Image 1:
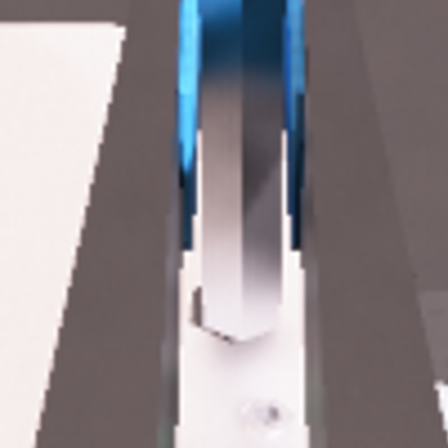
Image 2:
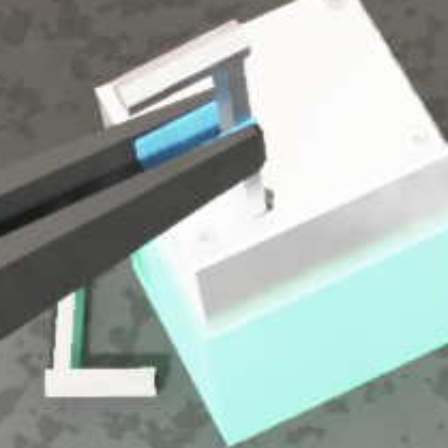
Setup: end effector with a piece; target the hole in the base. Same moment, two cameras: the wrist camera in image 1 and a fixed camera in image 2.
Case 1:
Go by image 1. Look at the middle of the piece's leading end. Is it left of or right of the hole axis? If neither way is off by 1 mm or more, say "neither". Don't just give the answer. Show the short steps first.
Tip at [241, 313], hole at [234, 307]
Gap along the axis ≈ 1.2 mm
Pushed straight in, it lands at [242, 323]
Its miss has a component of 7.5 px right
Scale that way ≈ 10.91 px/mm
Offset = 7.5 / 10.91 = 0.7 mm
Answer: neither
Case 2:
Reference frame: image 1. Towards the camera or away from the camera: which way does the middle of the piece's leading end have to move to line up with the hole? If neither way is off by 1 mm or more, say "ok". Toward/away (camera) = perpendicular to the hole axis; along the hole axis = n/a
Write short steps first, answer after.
Image 1: tip at [241, 313], hole at [234, 307]
Image 2: tip at [250, 204], hole at [257, 200]
Let g be the gap along the axis, d the offset away from image 1's camera, and s the offset to the right in image 1
s ≈ 0.7 mm
In image 1 it looks -0.6 mm out along the axis: 0.72 g + 0.69 d = -0.6
In image 2 it looks -1.7 mm across the axis (right is positive): 0.92 d + 0.38 s = -1.7
Solving: g = 1.2 mm, d = -2.1 mm
Answer: Away
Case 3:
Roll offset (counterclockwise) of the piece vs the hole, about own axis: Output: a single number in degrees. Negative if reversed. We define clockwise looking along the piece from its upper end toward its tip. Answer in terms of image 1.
4
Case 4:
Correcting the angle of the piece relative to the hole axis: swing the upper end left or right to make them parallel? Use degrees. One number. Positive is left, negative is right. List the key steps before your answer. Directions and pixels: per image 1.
Tip at [241, 313]
30 mm back along its center line: [241, 48]
If it were straight, that would be at [233, 48]
The difference has a component of 8.1 px right
At about 12.16 px/mm, that's 8.1 / 12.16 = 0.7 mm
Its upper end leans asin(0.7 / 30) = 1° that way, so its tip points left
Answer: 1
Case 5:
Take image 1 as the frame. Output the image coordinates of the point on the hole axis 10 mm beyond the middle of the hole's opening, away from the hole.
[231, 225]
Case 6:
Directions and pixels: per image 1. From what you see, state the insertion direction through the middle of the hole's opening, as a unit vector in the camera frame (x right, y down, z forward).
[0.02, 0.81, 0.59]
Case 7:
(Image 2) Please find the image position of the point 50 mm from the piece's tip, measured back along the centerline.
[232, 92]
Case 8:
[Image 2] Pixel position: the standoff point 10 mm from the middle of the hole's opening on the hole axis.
[253, 178]
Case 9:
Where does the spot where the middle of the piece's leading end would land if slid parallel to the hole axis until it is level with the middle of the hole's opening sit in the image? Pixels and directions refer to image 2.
[250, 207]
